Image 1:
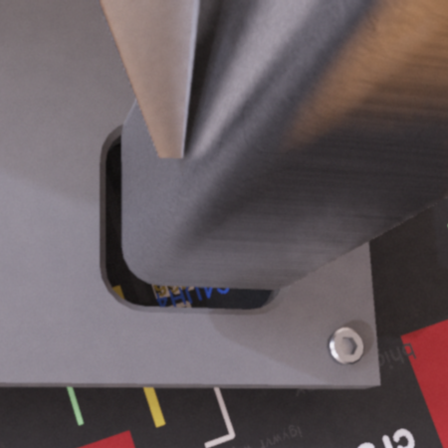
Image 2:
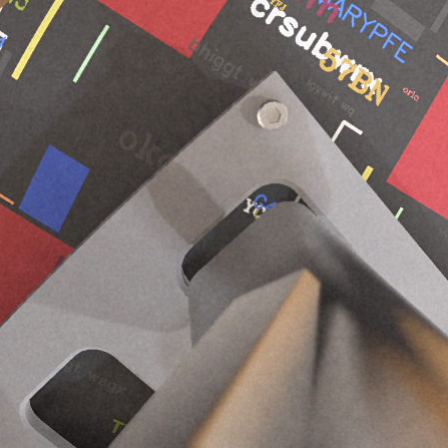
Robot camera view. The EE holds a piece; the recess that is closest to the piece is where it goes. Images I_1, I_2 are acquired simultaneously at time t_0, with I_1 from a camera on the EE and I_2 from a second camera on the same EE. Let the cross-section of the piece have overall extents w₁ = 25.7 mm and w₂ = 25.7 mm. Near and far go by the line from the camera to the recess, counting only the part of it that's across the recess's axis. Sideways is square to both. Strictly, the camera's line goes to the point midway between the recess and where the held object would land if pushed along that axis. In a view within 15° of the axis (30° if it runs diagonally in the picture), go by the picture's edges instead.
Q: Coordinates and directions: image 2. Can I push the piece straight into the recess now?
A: Yes. It's lined up and straight, so slide it straight in.
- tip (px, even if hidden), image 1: (213, 196)
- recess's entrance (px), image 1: (197, 216)
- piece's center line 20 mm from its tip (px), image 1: (264, 143)
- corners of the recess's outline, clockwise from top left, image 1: (106, 123), (278, 137), (288, 309), (106, 303)
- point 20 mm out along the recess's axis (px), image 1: (241, 170)
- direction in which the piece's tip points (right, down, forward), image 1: [-0.25, 0.26, 0.93]
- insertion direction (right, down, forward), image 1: [-0.25, 0.26, 0.93]
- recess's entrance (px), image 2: (271, 272)
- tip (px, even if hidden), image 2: (283, 293)
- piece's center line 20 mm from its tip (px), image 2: (312, 347)
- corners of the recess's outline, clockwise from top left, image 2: (168, 270), (278, 171), (368, 272), (267, 362)
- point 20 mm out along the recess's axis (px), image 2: (295, 317)
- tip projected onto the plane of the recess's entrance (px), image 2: (273, 274)
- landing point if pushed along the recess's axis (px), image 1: (194, 216)
